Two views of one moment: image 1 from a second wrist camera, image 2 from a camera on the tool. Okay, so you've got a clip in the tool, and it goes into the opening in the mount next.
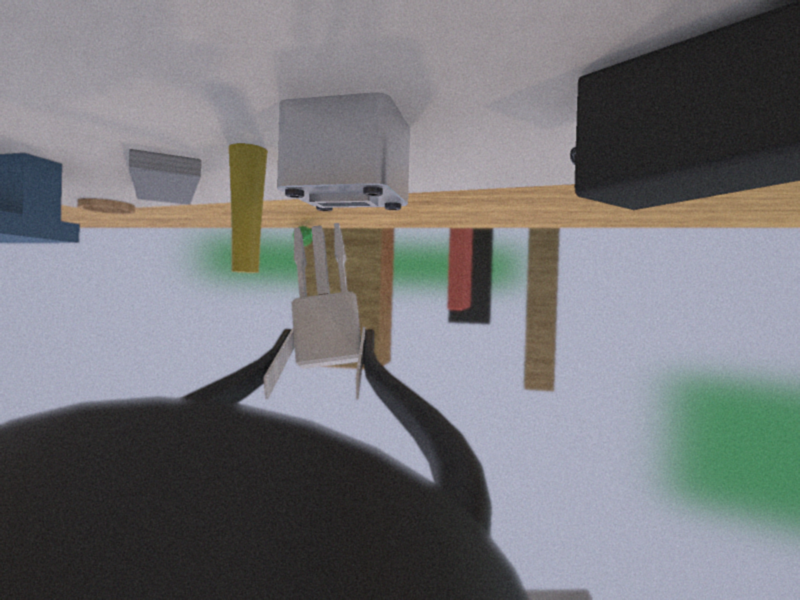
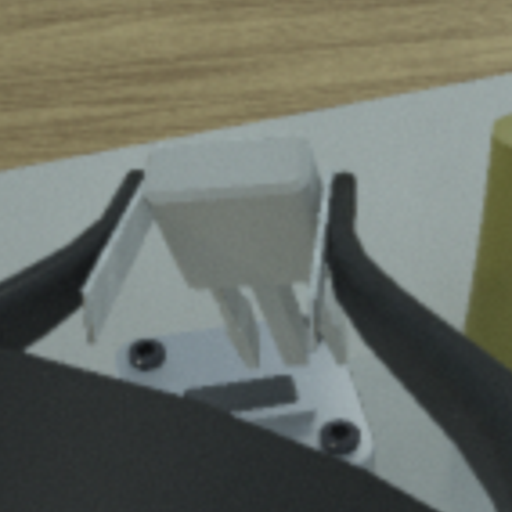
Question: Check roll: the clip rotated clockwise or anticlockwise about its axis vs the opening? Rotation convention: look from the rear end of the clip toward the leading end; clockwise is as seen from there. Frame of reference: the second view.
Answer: clockwise

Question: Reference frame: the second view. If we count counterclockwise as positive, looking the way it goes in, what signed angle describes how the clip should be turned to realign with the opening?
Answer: 16°

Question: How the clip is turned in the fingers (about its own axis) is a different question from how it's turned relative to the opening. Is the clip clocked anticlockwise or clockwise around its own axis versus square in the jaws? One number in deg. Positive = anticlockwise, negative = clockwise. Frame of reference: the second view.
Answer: +1

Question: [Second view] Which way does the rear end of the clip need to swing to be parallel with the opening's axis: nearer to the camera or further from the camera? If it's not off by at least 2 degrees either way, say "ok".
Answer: further

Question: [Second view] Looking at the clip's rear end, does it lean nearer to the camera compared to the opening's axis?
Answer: yes

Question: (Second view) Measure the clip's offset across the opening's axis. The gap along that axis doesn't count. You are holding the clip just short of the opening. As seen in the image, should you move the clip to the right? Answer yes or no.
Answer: No

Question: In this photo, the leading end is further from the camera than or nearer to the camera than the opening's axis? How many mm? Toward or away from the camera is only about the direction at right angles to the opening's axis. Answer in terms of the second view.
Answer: 1.0 mm further

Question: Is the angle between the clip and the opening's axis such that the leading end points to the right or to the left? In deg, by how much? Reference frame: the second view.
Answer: 11 degrees right

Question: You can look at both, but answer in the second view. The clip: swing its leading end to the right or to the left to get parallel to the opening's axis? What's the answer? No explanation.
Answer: left
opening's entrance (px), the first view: (344, 204)
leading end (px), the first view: (317, 229)
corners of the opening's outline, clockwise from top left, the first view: (316, 202), (365, 201), (371, 205), (323, 206)
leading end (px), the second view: (297, 350)
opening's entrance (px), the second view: (240, 396)
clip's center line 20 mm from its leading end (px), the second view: (270, 283)
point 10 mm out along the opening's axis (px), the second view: (237, 351)
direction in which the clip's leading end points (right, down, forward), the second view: [0.11, 0.65, 0.76]
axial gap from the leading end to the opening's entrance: 8.7 mm
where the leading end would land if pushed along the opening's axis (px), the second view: (298, 389)
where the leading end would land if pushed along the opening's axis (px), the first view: (318, 204)
